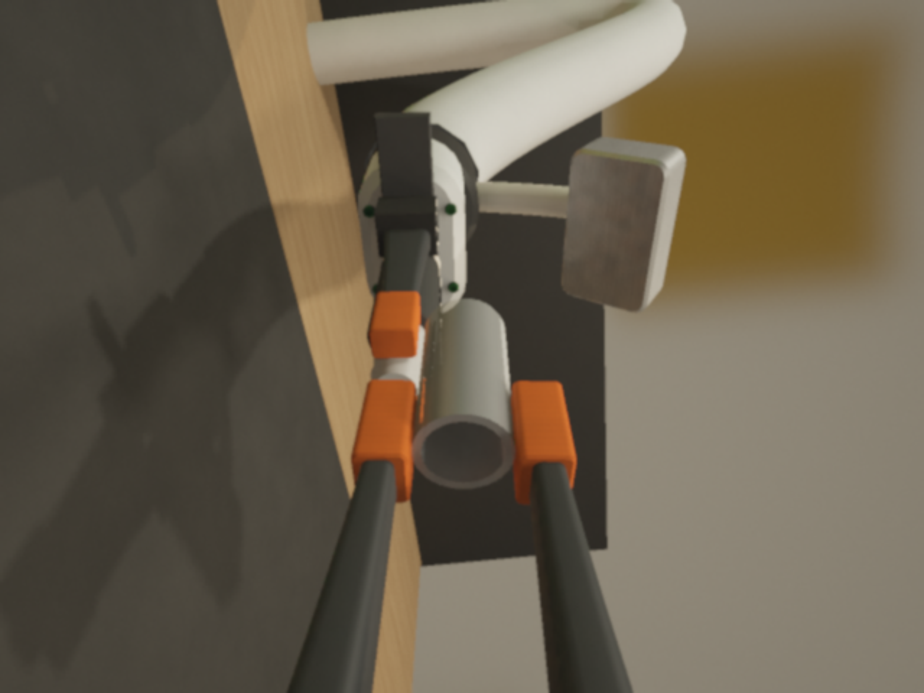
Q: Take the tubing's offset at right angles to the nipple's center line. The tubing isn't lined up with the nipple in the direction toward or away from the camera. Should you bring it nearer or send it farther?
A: Farther
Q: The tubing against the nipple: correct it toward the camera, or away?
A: away
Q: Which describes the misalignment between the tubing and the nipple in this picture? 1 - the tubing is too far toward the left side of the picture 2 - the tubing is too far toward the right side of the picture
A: 2
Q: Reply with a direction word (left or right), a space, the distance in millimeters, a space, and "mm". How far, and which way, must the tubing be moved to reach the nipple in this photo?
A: left 16.8 mm
